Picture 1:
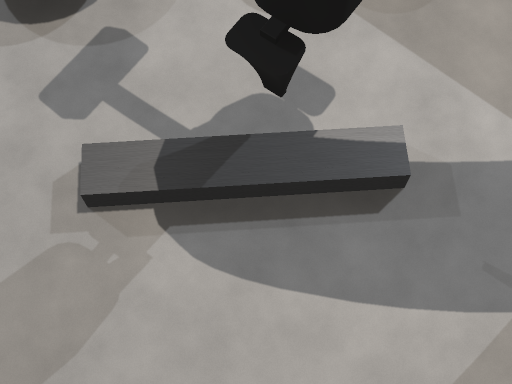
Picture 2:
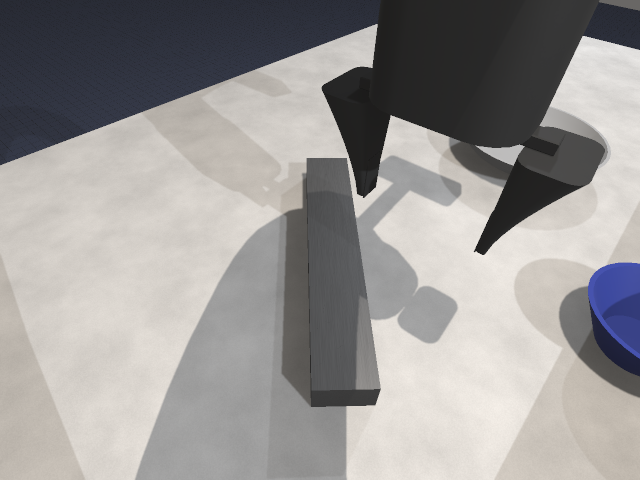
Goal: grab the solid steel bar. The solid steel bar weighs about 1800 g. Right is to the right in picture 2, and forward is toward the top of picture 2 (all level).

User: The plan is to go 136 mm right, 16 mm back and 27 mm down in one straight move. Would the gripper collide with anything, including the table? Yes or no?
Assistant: No
